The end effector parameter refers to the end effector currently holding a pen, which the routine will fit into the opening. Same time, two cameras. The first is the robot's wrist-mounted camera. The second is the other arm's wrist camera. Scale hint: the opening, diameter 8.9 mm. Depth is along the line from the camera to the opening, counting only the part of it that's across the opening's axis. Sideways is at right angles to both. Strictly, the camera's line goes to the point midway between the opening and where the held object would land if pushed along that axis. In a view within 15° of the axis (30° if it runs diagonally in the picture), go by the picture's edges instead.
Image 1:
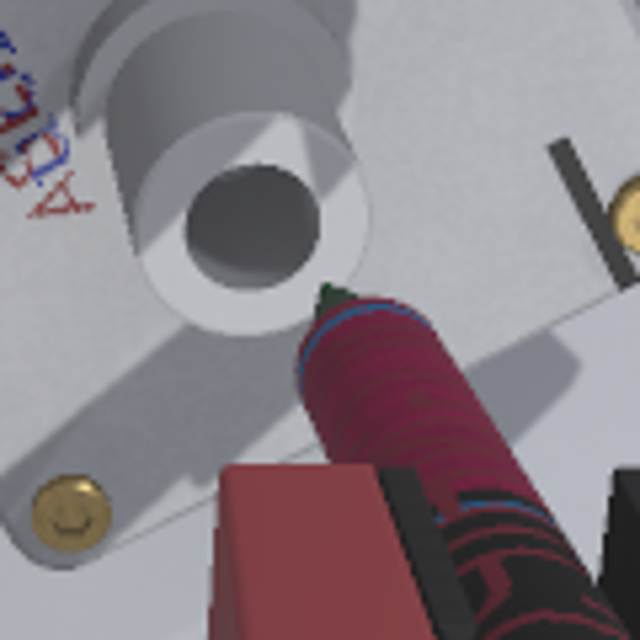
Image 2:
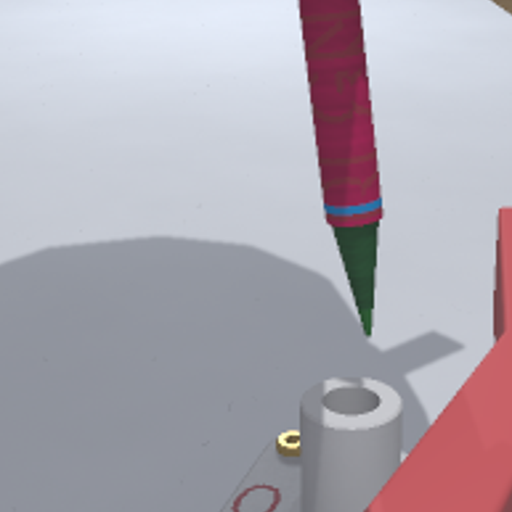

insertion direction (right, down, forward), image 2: [-0.02, 0.92, 0.38]
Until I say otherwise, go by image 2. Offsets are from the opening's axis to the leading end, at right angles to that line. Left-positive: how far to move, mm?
2.5 mm
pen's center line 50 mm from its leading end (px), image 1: (463, 544)
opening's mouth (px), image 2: (351, 400)
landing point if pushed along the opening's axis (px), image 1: (303, 229)
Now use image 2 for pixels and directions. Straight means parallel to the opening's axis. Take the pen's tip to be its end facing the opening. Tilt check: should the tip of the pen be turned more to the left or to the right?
left
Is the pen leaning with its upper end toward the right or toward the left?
Its upper end is leaning toward the left.
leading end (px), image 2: (368, 335)
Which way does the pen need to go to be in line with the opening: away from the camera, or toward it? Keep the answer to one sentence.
It needs to go toward the camera.
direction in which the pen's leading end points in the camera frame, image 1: [0.03, -0.33, 0.94]
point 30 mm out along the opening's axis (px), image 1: (320, 424)
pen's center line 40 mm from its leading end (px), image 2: (337, 75)
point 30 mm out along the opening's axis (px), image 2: (353, 218)
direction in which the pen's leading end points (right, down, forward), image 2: [0.11, 0.95, 0.29]
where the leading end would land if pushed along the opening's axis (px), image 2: (367, 393)
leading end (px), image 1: (326, 289)
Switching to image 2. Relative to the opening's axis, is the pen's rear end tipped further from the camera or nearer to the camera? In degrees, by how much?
further, 5°
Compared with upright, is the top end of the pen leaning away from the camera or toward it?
away
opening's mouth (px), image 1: (252, 228)
